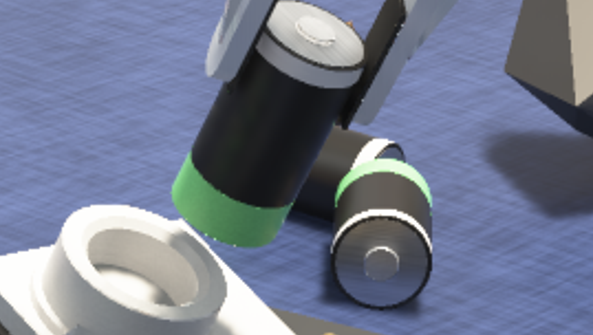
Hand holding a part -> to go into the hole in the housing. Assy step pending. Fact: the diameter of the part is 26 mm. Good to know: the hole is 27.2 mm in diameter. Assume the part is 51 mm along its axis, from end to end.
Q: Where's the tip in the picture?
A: [223, 211]
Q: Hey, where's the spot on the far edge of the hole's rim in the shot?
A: [160, 232]
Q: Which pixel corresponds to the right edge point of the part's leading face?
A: [275, 237]
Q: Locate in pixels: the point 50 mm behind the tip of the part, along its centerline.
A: [314, 33]
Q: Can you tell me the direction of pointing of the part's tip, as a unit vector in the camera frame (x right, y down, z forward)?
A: [-0.34, 0.72, 0.61]
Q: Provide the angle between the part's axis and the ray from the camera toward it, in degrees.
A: 59°
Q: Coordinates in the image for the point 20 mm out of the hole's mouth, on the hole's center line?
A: [179, 191]
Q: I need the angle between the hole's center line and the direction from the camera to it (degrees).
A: 58°
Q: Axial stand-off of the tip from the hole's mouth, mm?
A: 12.1 mm
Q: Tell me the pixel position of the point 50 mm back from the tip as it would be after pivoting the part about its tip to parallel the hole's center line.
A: [314, 33]
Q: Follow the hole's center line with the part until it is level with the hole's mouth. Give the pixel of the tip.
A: [203, 252]
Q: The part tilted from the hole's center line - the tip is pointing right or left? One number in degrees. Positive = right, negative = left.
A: 0
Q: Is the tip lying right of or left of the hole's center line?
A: right
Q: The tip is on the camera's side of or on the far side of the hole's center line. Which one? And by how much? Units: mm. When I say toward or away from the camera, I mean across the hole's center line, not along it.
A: far side, 13.8 mm
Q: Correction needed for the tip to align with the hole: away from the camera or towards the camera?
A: towards
